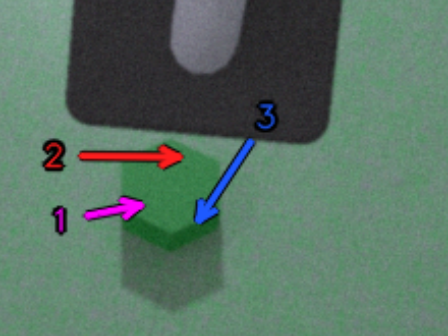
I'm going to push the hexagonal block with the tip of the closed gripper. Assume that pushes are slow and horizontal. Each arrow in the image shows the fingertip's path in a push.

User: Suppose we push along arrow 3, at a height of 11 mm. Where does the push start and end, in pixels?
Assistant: From (250, 141) to (199, 219)

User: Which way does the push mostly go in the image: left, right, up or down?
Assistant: down

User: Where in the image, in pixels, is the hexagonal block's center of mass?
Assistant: (170, 194)

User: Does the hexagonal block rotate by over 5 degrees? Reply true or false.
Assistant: true
